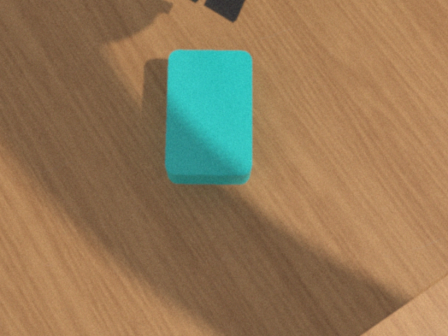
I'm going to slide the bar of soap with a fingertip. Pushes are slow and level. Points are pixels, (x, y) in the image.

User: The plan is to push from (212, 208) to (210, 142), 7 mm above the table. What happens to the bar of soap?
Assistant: It slides along with almost no turn.
